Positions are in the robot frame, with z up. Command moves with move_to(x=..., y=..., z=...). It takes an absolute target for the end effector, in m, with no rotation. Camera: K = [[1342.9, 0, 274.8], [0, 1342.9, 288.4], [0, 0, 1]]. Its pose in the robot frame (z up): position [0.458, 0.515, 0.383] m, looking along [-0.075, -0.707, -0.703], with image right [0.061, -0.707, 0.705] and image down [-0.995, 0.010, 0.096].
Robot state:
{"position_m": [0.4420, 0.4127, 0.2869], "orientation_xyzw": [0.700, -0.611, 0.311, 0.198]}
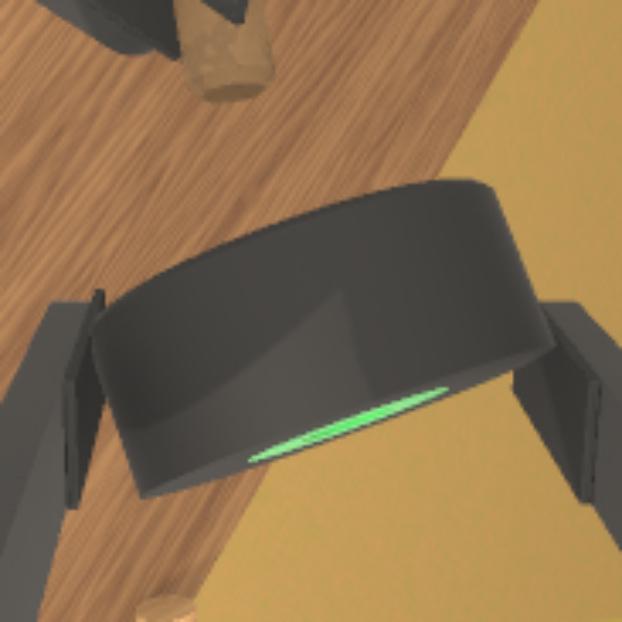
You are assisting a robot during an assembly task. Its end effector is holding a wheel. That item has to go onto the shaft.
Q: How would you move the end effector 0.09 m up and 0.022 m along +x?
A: move_to(x=0.4640, y=0.4127, z=0.3769)
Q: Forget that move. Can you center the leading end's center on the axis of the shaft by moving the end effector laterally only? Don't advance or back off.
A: move_to(x=0.4421, y=0.4169, z=0.2872)
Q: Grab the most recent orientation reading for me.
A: [0.700, -0.611, 0.311, 0.198]
